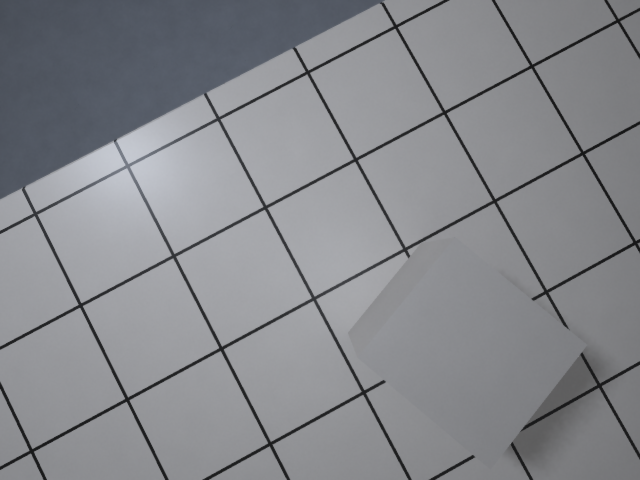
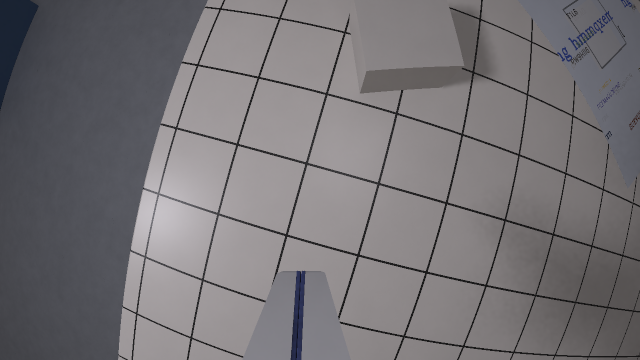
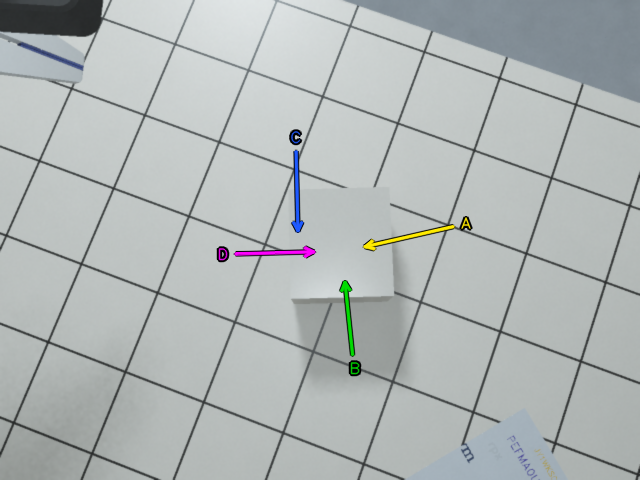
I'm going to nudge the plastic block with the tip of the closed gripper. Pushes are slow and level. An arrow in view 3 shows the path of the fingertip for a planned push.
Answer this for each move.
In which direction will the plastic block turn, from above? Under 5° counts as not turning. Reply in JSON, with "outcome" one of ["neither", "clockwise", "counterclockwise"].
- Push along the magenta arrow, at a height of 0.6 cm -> {"outcome": "neither"}
